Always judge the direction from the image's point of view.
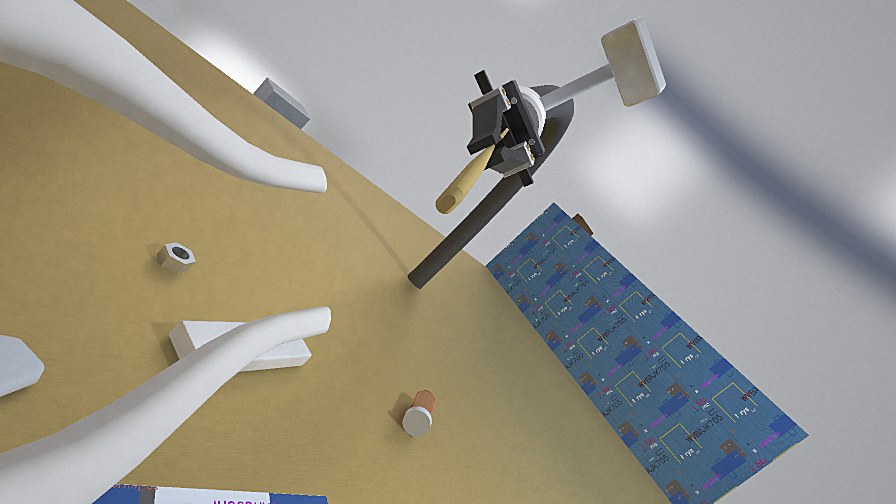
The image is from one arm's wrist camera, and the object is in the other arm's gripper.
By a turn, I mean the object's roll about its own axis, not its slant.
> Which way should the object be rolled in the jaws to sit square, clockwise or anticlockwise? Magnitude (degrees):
clockwise, 19 degrees
